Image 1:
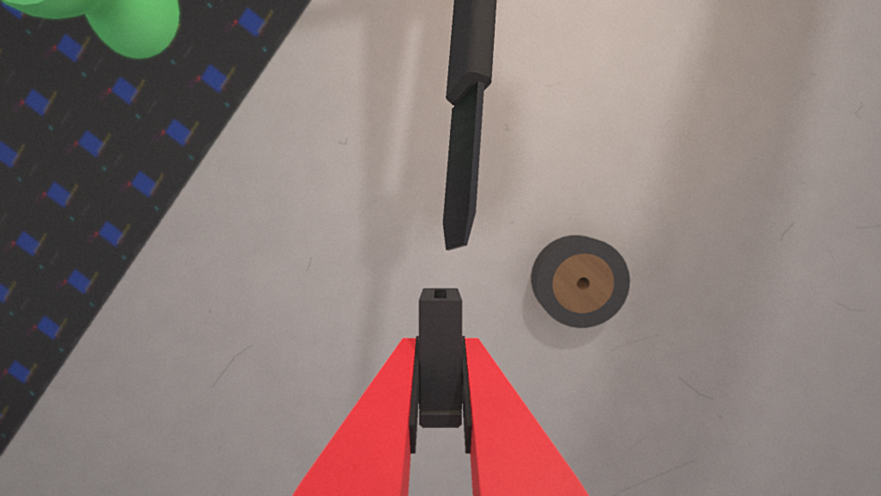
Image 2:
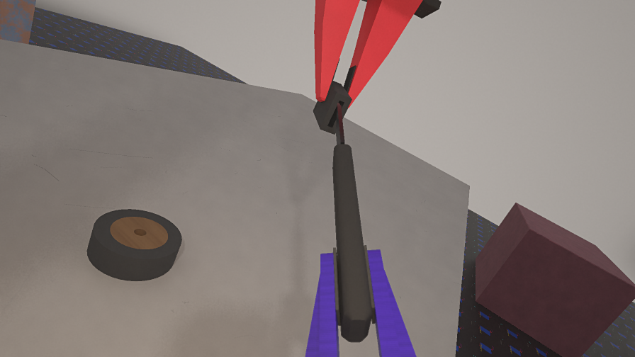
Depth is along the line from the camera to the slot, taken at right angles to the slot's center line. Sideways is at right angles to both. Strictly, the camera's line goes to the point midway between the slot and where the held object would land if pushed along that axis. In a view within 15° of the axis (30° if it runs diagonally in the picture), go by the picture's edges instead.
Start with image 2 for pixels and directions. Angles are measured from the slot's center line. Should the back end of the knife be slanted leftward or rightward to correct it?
It should be slanted rightward.

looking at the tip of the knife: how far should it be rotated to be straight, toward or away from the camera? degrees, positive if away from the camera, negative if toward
+2.9°

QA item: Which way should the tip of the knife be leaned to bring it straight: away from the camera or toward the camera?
The tip should be leaned 2.9° away from the camera.

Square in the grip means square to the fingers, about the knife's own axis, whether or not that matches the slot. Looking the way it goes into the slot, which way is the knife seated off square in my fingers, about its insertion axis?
Clockwise

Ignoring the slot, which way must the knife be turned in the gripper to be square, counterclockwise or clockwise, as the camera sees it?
It must be turned counterclockwise in the gripper.

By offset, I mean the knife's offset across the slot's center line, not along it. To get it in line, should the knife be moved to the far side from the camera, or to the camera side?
To the far side from the camera, 6.3 mm.

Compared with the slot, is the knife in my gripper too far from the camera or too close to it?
It's too close to the camera.

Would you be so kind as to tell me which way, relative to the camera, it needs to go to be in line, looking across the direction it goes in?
Away from the camera

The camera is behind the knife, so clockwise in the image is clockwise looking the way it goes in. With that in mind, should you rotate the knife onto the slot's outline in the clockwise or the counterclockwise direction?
Rotate it in the clockwise direction.
